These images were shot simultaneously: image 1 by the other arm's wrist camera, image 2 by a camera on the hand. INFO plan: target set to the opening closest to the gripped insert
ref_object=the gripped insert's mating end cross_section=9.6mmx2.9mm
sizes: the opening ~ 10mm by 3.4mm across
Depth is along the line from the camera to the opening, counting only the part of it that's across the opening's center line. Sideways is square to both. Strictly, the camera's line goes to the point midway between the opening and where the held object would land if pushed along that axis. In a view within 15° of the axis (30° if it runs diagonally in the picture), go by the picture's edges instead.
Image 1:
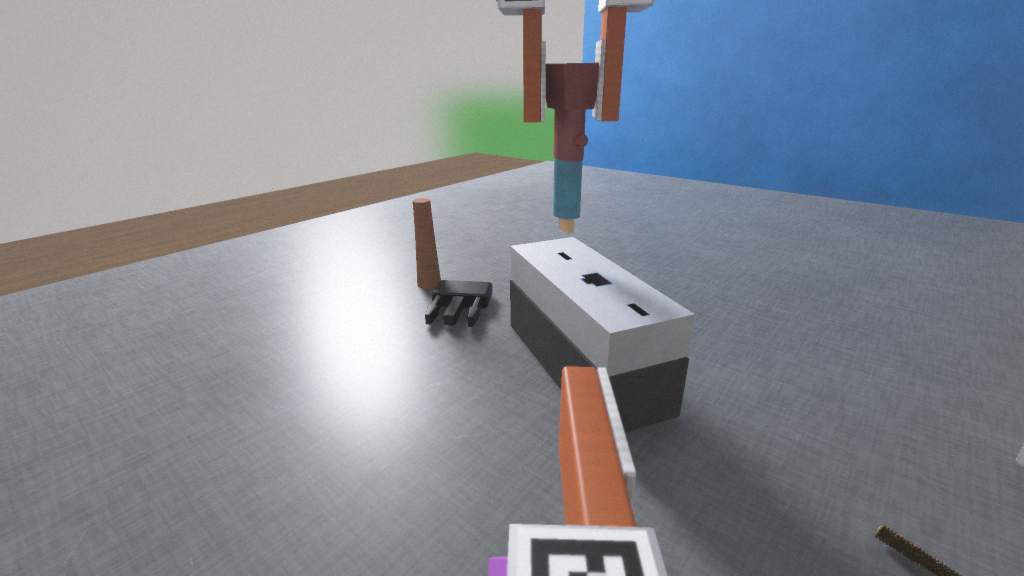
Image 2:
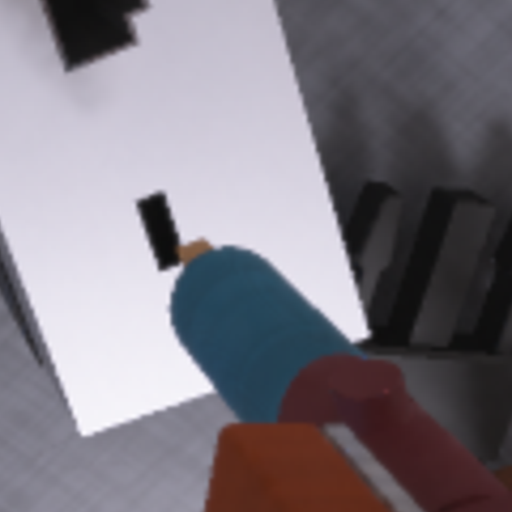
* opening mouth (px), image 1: x=564, y=256
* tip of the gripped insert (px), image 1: x=565, y=230
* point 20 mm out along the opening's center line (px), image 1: x=566, y=214
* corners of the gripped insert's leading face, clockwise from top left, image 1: x=558, y=228, x=564, y=227, x=573, y=233, x=567, y=233
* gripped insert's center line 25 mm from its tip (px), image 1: x=567, y=176
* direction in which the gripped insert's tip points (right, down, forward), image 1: [0.02, 0.91, 0.42]
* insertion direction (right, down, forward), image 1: [0.01, 0.91, 0.42]
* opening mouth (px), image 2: x=161, y=232
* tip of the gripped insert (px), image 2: x=201, y=277
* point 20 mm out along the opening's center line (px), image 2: x=229, y=309
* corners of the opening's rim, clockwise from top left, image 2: x=134, y=201, x=163, y=190, x=187, y=262, x=159, y=272
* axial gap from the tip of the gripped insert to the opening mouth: 12.6 mm
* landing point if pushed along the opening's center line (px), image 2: x=160, y=231
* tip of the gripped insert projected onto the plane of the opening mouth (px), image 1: x=564, y=256
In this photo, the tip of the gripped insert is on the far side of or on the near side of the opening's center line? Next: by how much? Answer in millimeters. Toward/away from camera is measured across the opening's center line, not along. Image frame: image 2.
0.1 mm to the near side
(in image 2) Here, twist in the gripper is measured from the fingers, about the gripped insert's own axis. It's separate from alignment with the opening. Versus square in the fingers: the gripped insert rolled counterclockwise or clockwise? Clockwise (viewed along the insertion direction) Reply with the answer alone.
counterclockwise
